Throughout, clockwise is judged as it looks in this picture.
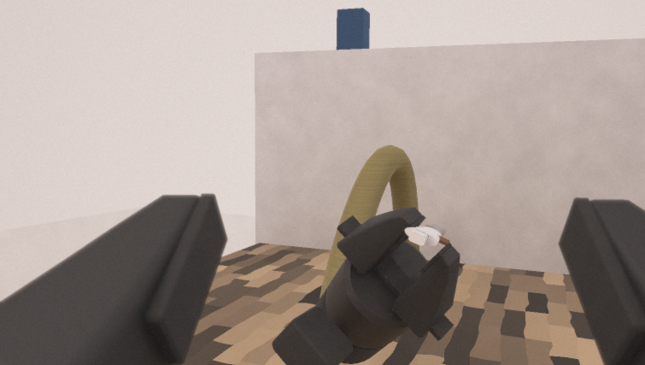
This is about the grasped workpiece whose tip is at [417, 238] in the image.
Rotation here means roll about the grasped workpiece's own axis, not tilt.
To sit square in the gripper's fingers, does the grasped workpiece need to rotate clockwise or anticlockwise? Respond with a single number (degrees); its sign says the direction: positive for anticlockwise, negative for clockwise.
-23
